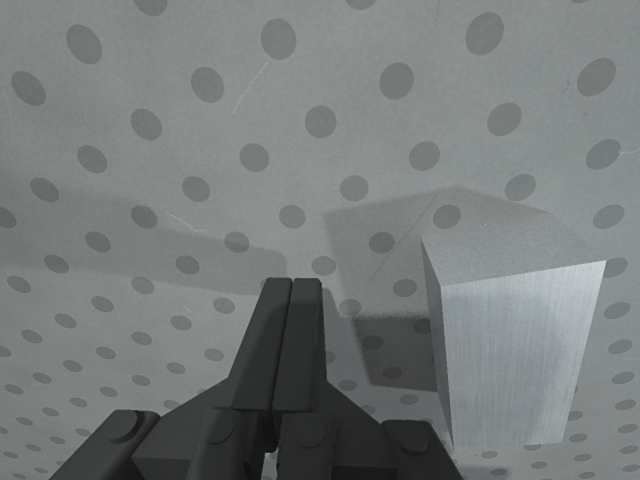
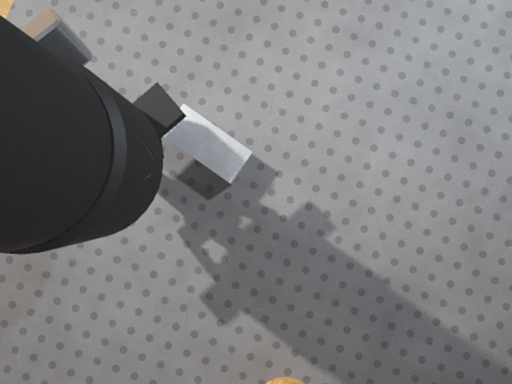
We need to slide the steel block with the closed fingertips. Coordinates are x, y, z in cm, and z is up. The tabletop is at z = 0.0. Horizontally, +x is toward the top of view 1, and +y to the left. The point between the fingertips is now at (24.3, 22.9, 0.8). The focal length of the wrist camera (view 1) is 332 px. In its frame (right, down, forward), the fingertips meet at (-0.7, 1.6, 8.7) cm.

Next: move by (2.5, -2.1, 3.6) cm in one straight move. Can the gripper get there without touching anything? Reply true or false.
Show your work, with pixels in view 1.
Path of the gripper's tip: (294, 299) to (415, 346)
Height above the table: 0.8 cm to 4.3 cm
Nothing is in the way.
Answer: true

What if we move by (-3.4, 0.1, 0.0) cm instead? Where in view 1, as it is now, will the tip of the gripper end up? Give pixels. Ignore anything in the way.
(294, 378)
